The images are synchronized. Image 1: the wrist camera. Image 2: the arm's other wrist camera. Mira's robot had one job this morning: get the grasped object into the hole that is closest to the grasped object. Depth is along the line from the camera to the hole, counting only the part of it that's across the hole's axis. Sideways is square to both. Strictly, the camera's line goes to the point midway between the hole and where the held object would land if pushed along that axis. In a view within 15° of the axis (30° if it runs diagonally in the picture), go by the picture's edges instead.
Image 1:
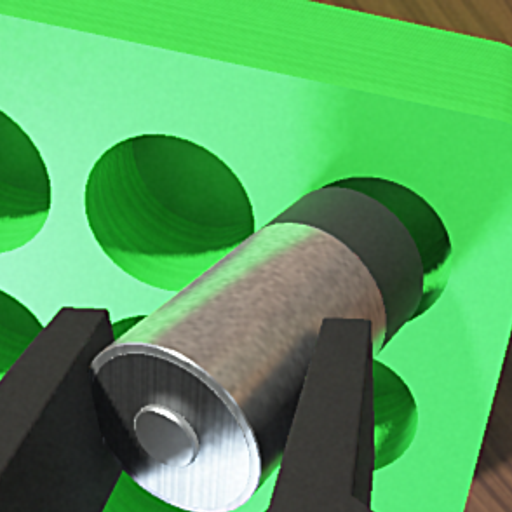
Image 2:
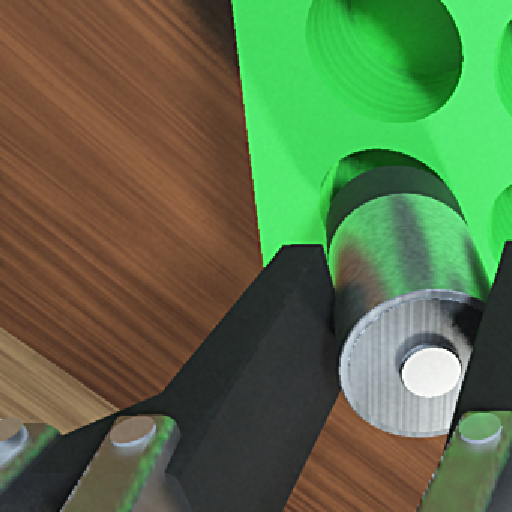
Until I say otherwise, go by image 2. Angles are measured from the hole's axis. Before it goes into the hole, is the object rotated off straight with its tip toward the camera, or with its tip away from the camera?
It's rotated with its tip away from the camera.
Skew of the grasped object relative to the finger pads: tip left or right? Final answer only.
left
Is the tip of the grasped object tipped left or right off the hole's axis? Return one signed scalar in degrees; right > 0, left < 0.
-16
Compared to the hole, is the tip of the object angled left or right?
Left.
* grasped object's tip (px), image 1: [351, 262]
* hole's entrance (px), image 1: [369, 255]
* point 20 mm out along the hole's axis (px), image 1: [354, 314]
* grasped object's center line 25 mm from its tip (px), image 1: [271, 337]
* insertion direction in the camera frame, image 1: [0.03, -0.57, 0.82]
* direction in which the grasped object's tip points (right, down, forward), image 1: [0.38, -0.54, 0.75]
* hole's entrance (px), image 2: [389, 214]
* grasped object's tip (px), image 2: [396, 228]
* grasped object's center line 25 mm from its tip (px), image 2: [411, 289]
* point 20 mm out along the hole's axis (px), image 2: [360, 266]
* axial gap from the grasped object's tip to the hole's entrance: 4.4 mm
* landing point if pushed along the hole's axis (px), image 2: [402, 218]
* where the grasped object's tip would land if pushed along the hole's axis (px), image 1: [354, 250]
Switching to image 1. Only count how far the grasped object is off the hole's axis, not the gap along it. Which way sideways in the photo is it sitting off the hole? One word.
left
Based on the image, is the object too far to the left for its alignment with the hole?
Yes
